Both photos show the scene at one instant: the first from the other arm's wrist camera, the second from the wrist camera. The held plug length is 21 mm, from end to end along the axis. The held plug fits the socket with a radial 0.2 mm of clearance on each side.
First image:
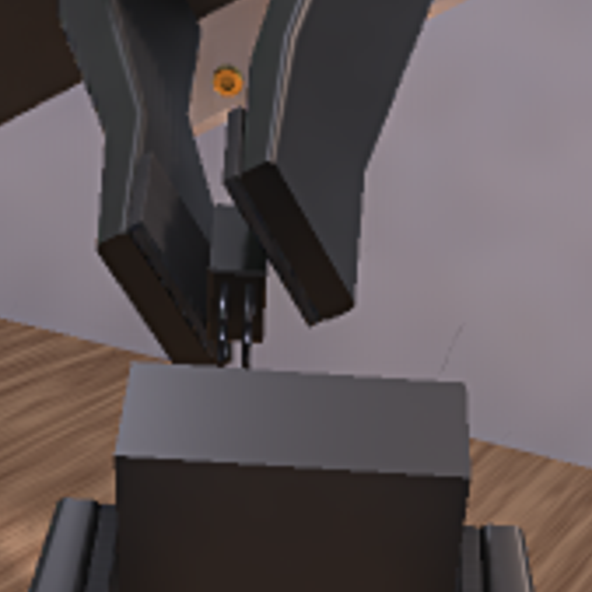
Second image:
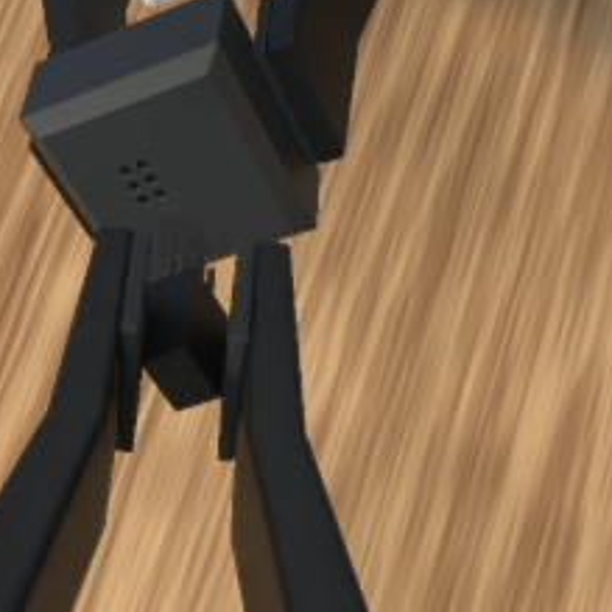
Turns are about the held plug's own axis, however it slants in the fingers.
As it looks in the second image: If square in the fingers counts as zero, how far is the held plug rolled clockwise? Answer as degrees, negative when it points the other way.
-32
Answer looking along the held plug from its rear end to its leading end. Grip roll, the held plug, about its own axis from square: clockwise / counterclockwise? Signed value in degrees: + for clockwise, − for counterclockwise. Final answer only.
-32
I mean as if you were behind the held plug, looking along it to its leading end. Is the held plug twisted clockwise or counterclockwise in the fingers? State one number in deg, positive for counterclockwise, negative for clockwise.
32
